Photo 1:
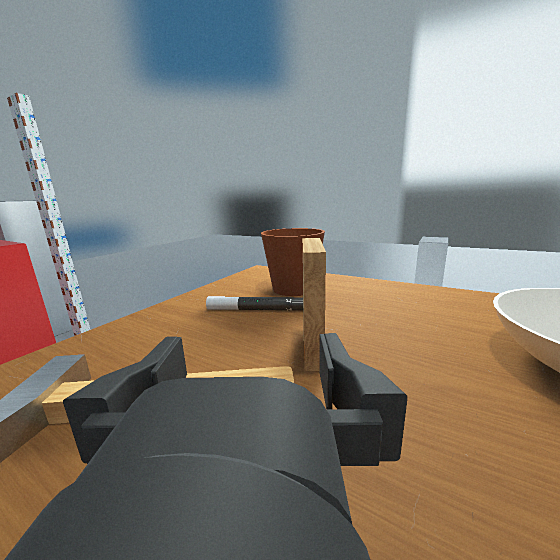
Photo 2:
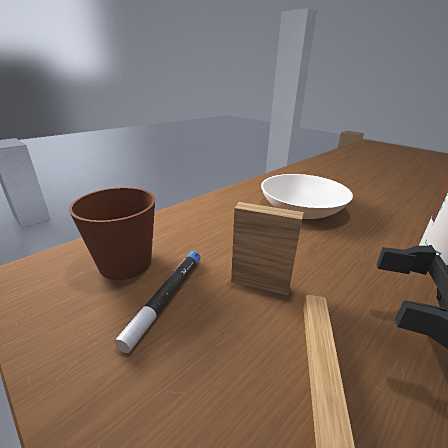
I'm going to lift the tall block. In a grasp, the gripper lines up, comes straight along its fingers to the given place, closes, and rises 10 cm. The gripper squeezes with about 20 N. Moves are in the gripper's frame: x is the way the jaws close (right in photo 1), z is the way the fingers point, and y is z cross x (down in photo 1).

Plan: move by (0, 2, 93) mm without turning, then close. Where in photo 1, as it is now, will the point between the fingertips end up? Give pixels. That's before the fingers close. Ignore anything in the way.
(265, 291)

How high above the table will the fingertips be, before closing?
62 mm

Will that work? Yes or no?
No
